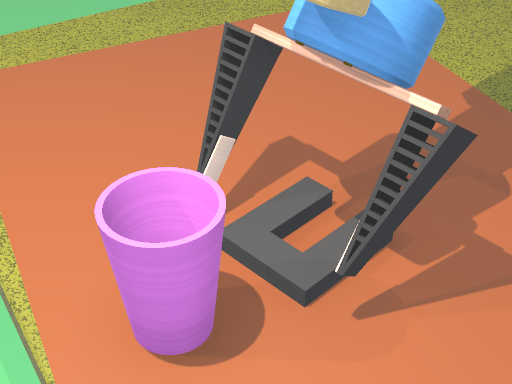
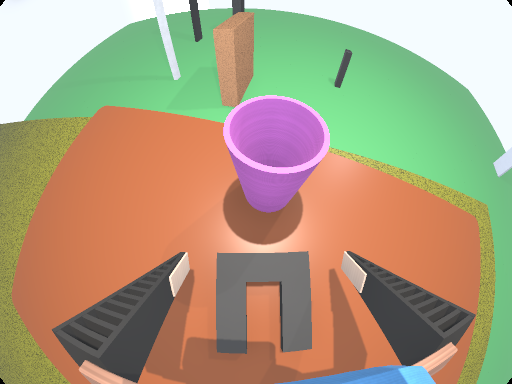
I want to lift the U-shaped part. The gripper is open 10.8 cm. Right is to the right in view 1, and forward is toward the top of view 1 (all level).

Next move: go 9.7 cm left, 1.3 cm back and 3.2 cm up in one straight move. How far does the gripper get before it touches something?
About 6.4 cm
